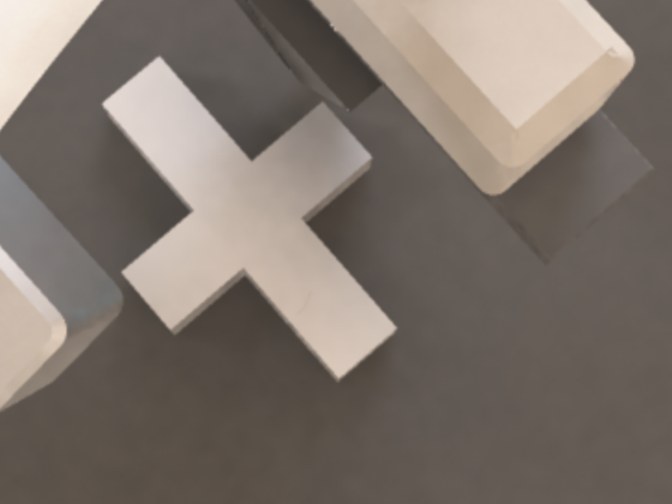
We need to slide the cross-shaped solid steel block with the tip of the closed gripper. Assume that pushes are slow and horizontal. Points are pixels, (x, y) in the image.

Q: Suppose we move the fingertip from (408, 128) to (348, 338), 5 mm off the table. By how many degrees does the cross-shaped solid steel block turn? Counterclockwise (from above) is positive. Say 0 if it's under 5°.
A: -34
